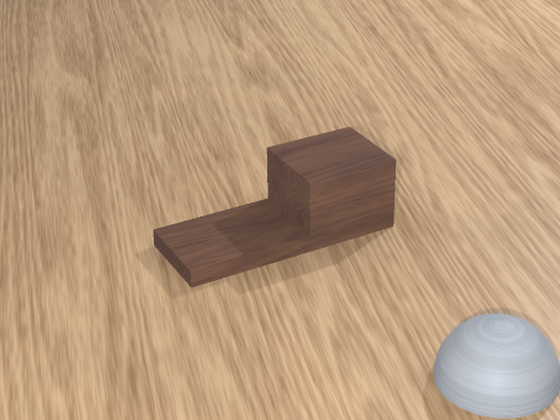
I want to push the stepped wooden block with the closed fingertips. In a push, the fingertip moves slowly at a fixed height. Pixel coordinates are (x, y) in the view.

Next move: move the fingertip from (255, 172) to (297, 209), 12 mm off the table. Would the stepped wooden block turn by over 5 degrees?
Yes
